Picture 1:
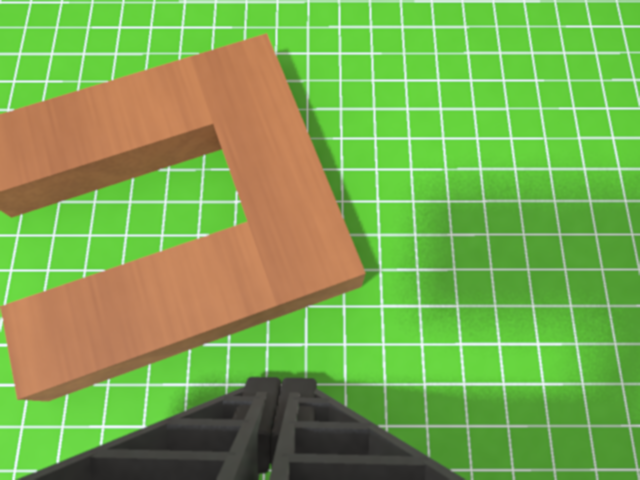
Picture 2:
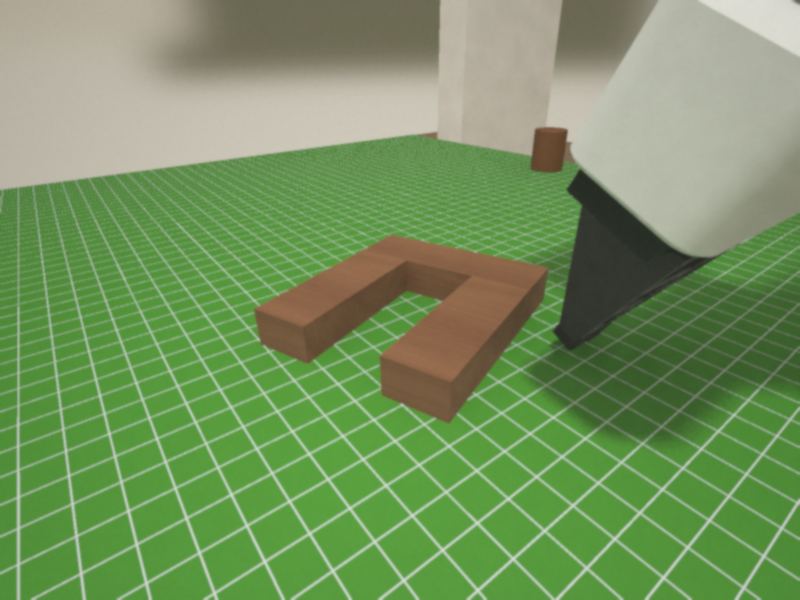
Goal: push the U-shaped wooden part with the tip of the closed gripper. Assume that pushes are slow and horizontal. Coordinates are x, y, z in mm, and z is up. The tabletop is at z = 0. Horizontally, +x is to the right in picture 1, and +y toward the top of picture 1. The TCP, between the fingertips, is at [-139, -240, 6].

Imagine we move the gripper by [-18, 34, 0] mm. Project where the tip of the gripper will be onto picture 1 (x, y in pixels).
[217, 266]

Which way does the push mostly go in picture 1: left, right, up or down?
up

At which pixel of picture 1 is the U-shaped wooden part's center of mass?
[181, 200]

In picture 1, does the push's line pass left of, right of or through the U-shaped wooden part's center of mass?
Through it

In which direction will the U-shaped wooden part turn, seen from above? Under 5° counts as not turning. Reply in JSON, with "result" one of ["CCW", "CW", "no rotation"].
{"result": "no rotation"}
